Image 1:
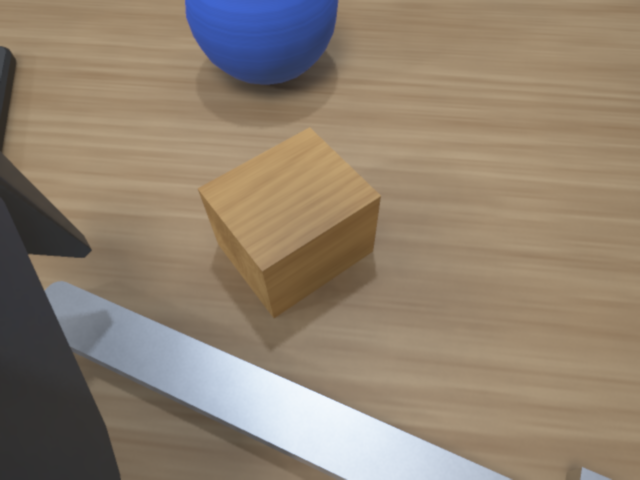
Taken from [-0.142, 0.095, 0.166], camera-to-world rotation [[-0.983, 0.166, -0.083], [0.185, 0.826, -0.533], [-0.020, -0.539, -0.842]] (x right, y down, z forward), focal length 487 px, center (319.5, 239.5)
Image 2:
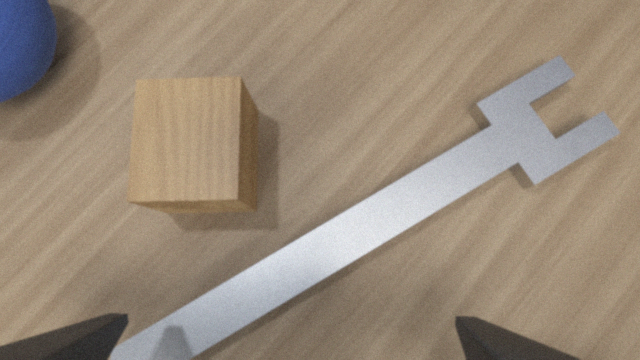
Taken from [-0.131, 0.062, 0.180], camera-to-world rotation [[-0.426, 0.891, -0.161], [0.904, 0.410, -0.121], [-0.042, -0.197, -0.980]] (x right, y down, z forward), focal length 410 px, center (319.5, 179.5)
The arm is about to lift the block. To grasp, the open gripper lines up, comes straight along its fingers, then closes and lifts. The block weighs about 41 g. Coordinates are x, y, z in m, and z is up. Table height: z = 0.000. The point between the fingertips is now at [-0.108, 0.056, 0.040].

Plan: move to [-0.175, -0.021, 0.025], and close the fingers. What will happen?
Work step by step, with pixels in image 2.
Open fingertips: [70, 78] and [326, 74]
Their height above the table: 0.025 m
Way in: clear.
The fingers overlap it by 0.013 m from their tips.
Width at the pads: 0.040 m
Once gripped, the pads press on it head-on.
Weight: about 41 g
Center of mass: [200, 150]
The pads can hold that.
Answer: It's held firmly, and lifts cleanly.
